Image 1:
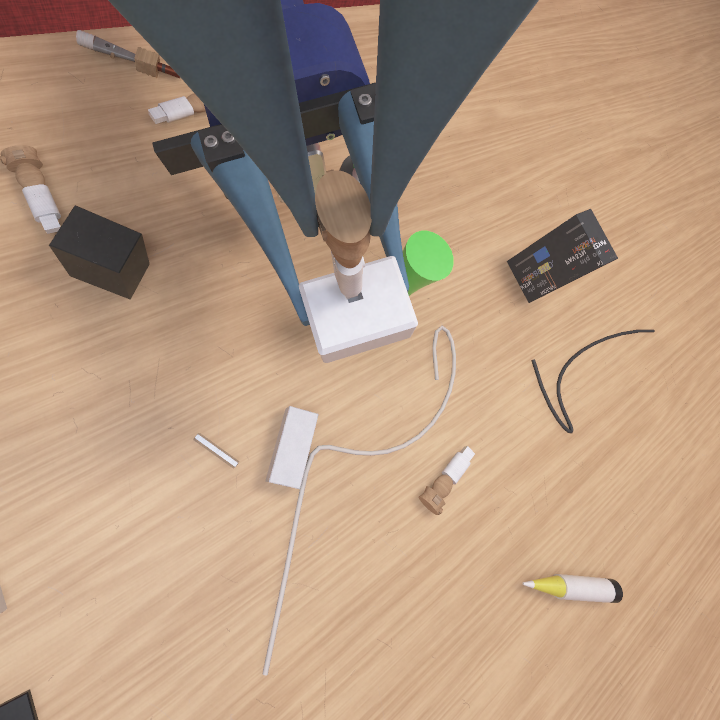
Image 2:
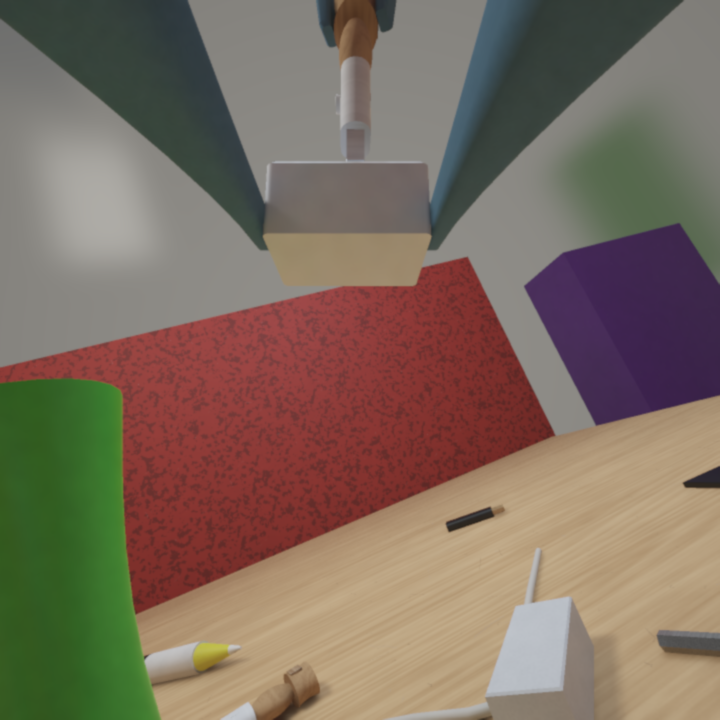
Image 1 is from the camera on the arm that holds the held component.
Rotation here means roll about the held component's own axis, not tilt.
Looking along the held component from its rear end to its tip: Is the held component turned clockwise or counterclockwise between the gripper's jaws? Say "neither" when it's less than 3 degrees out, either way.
counterclockwise
